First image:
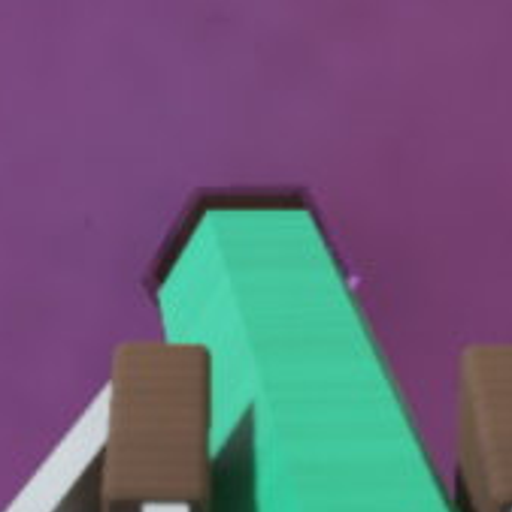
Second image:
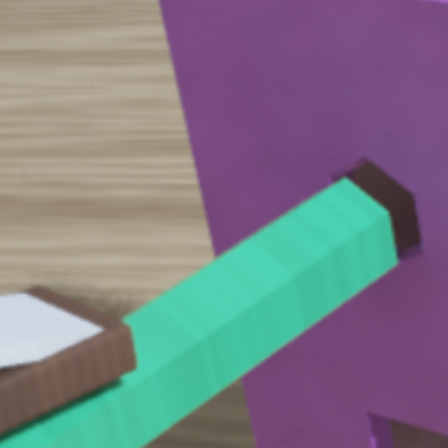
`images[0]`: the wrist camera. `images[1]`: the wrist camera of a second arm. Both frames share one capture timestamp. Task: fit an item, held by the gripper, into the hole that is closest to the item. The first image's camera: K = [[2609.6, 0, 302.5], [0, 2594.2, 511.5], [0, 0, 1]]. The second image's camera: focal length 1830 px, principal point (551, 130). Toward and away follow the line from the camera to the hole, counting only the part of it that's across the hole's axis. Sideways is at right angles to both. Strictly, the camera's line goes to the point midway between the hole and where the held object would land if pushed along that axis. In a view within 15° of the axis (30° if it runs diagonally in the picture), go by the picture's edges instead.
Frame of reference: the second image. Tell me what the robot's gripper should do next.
It's lined up and straight, so push it straight in.
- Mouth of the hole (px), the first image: (249, 279)
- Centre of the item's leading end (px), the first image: (256, 293)
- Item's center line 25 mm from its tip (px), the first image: (285, 377)
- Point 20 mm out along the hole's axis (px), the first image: (271, 342)
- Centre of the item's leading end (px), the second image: (354, 229)
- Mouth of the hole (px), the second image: (375, 214)
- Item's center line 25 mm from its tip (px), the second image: (235, 310)
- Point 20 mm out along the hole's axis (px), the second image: (283, 276)
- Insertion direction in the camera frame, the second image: [0.56, -0.40, 0.72]
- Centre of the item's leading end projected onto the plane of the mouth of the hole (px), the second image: (375, 215)
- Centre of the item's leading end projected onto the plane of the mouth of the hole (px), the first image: (251, 279)
